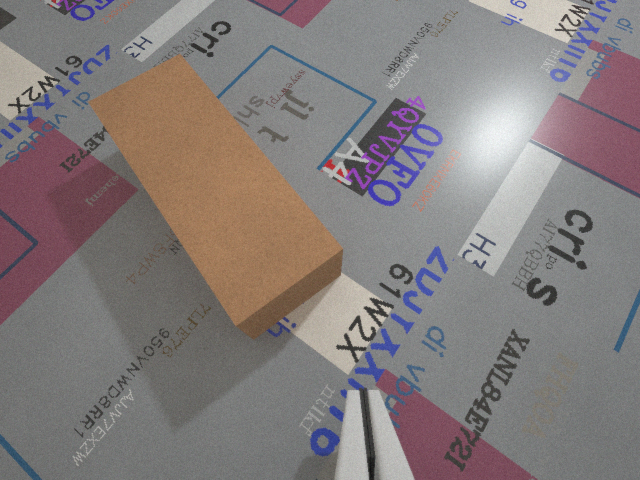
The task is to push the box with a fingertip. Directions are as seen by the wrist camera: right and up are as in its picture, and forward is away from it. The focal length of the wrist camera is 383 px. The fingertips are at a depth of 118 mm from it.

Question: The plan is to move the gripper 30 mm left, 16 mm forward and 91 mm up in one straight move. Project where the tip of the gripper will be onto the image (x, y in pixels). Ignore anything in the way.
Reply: (270, 121)

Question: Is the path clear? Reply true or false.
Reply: false
